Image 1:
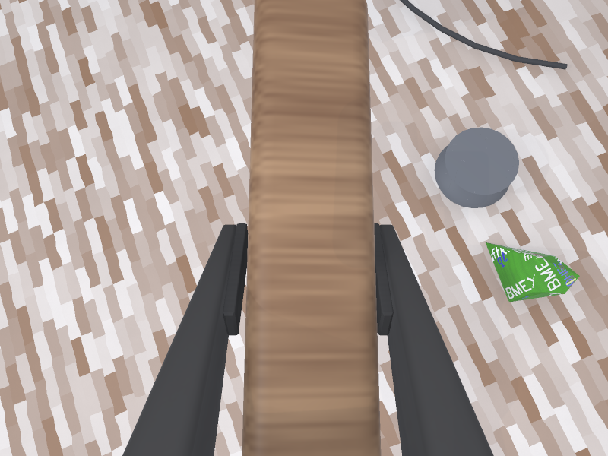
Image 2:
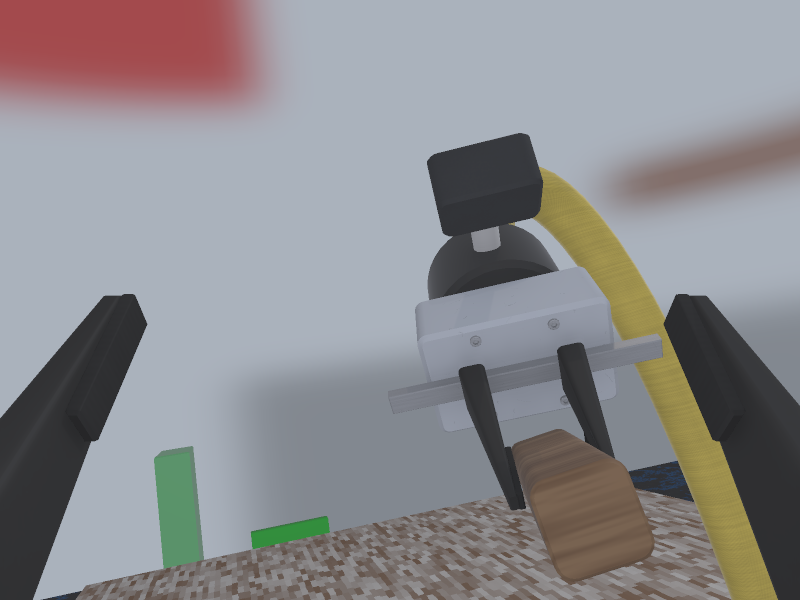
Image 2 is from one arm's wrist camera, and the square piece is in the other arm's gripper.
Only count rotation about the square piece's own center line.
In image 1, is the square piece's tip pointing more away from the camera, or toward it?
Away
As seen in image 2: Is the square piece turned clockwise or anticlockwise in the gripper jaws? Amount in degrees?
Anticlockwise, 7°
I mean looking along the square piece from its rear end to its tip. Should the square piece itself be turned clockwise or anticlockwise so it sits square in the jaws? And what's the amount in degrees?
Anticlockwise, 7°
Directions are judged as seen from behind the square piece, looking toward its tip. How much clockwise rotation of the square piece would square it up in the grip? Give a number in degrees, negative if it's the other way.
-7
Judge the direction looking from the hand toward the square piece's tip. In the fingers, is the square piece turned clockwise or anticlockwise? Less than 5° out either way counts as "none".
Clockwise
